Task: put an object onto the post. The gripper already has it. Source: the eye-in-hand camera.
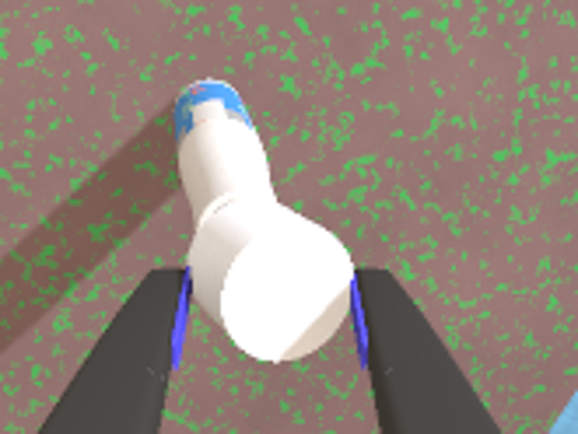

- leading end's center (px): [248, 260]
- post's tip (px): [241, 234]
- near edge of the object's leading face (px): [231, 202]
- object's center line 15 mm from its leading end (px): [279, 284]
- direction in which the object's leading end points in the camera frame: [-0.40, -0.22, 0.89]
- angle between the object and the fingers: 25.5°
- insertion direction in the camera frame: [-0.14, -0.34, 0.93]
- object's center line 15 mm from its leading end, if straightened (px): [257, 295]
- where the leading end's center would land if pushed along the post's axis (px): [240, 232]
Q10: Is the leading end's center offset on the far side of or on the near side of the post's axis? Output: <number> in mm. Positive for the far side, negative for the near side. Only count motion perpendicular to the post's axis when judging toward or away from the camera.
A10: -0.5
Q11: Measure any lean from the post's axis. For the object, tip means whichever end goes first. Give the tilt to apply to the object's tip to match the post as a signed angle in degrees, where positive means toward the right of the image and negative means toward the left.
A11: +16.9°
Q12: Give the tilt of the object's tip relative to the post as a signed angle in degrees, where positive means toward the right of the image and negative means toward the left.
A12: -16.9°
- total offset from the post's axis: 0.5 mm
